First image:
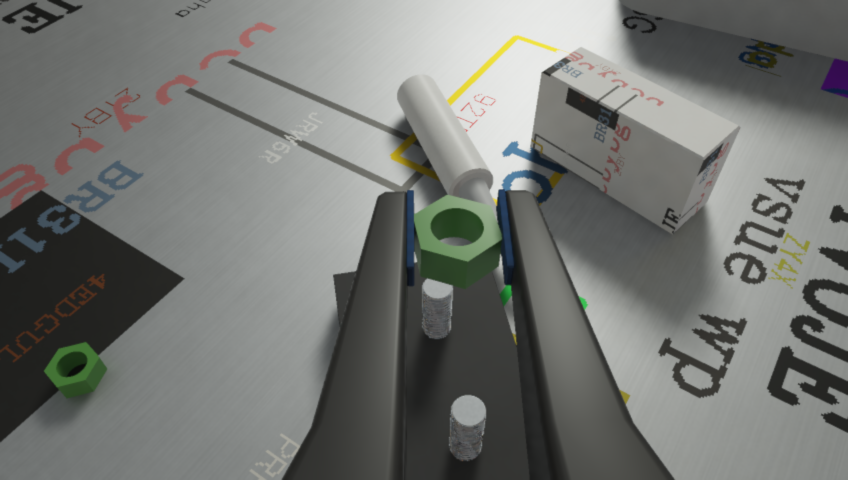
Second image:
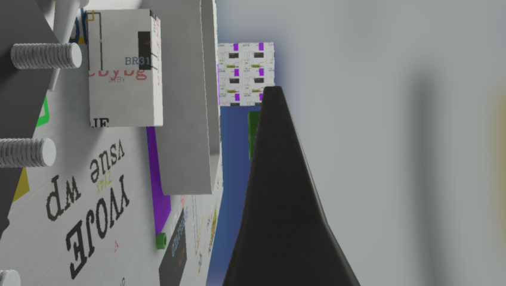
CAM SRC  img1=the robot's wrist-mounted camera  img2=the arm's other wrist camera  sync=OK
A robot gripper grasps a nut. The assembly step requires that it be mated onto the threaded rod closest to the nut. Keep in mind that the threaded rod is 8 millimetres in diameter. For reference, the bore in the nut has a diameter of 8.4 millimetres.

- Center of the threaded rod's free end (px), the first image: (468, 410)
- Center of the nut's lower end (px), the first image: (455, 255)
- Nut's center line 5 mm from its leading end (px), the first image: (456, 234)
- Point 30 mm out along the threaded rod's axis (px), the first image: (476, 336)
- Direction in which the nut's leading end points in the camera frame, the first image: [-0.01, 0.69, 0.73]
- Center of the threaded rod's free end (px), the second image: (49, 152)
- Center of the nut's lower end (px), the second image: (248, 137)
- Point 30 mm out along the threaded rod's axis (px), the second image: (160, 150)
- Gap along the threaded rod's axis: 54 mm
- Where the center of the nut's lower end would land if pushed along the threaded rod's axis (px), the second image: (42, 140)
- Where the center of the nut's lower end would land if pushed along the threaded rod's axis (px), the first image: (447, 410)
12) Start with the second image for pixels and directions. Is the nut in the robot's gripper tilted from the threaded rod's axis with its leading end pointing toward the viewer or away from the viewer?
Toward
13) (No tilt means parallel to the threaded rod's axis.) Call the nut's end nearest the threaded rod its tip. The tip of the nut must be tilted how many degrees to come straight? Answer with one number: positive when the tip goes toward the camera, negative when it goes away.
-2°
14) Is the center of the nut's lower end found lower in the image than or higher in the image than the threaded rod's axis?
Higher
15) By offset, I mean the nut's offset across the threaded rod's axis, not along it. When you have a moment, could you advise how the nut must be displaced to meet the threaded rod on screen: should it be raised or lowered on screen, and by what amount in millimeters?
Lowered, 3 mm
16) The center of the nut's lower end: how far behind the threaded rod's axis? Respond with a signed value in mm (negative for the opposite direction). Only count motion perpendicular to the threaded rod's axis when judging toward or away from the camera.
-4
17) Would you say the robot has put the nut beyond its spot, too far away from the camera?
No
